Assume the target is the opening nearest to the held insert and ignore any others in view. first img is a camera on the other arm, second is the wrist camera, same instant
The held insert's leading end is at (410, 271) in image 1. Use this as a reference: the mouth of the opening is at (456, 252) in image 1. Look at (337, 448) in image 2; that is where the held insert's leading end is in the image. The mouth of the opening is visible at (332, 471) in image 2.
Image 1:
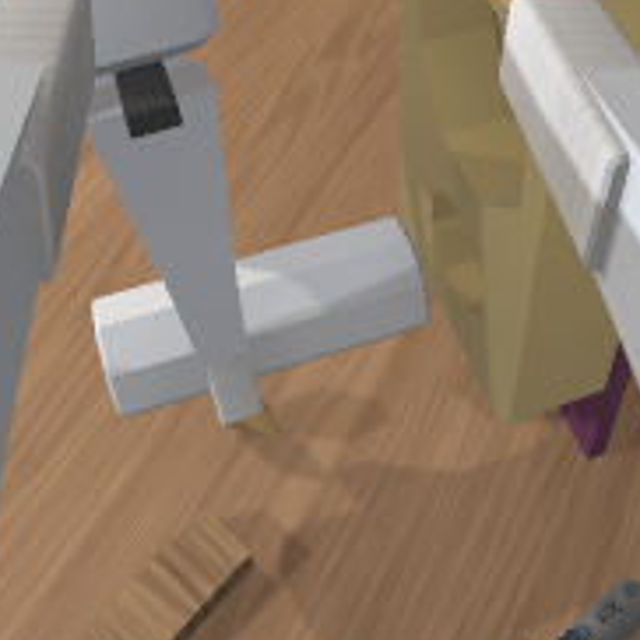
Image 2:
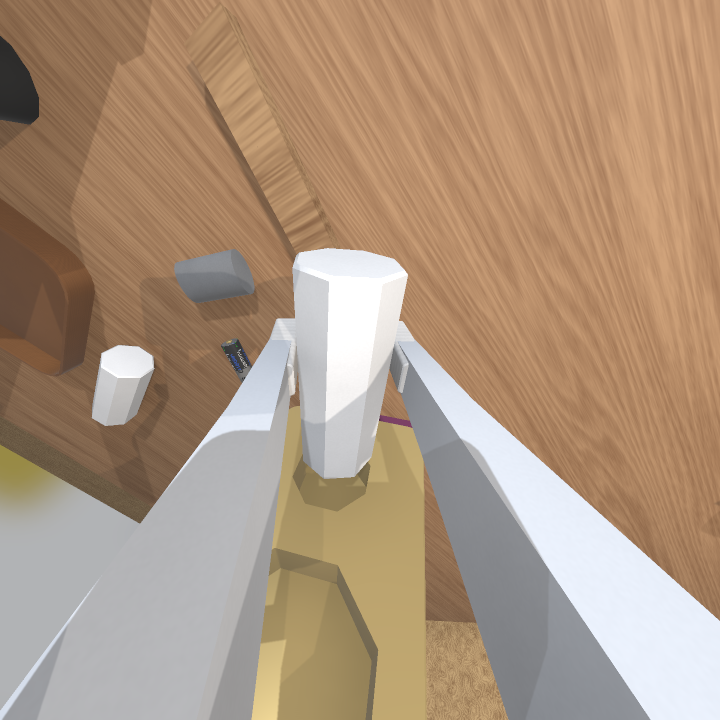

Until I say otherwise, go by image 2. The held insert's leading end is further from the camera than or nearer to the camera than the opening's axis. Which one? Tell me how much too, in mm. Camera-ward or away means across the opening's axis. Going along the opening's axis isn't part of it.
Further, 3.7 mm
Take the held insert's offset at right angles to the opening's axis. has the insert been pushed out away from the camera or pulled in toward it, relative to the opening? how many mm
pushed out away from the camera, 3.7 mm
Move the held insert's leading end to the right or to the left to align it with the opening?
Left
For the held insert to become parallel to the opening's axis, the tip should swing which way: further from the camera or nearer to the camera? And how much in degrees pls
Nearer, 1°
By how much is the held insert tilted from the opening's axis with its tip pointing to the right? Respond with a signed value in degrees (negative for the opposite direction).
-1
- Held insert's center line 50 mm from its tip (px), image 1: (263, 314)
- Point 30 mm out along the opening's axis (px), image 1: (370, 280)
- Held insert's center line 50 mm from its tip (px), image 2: (342, 377)
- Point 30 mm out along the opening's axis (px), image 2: (333, 436)
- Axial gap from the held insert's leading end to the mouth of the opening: 15.6 mm
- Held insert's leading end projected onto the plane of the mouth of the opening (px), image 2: (336, 465)
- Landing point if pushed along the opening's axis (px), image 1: (454, 257)
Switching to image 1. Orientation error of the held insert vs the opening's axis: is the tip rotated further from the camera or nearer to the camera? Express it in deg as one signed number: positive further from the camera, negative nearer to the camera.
-1
